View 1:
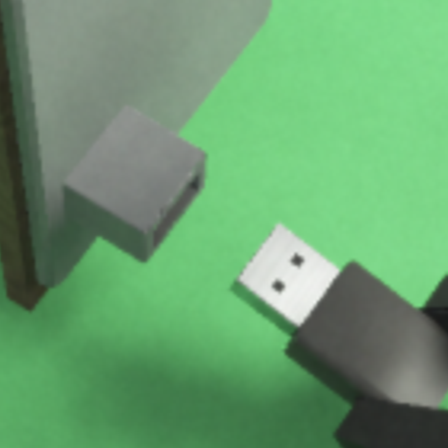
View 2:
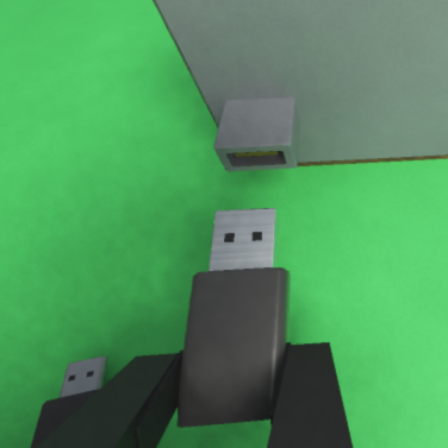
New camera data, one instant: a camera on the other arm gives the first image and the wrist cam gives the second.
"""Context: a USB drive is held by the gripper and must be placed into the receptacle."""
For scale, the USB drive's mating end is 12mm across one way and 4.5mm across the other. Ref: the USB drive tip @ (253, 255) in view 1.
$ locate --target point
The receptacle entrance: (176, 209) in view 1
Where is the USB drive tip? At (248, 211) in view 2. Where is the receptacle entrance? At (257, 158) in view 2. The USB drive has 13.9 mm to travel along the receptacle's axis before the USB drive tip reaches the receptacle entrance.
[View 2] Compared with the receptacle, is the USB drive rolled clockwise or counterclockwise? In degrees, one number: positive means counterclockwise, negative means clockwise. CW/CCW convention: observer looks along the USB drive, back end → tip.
-2

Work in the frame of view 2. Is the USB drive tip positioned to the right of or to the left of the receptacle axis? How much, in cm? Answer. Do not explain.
0.01 cm left

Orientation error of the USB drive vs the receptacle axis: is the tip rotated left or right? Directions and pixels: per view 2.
left

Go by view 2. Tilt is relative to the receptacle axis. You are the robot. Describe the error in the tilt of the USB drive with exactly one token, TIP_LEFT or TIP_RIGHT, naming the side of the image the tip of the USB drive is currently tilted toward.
TIP_LEFT

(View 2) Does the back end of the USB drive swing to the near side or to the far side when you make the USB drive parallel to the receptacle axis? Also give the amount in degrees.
13 degrees to the near side

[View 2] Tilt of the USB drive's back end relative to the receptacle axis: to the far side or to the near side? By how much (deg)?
13 degrees to the far side
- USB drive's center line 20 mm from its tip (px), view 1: (357, 336)
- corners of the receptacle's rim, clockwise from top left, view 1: (200, 170), (199, 189), (153, 249), (153, 231)
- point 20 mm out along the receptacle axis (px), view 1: (287, 277)
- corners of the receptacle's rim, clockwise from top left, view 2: (225, 153), (282, 150), (287, 164), (232, 167)
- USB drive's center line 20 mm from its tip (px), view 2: (240, 316)
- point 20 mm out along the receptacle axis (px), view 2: (244, 239)
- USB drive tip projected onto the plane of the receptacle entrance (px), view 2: (256, 158)
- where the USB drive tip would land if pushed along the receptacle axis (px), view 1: (176, 209)
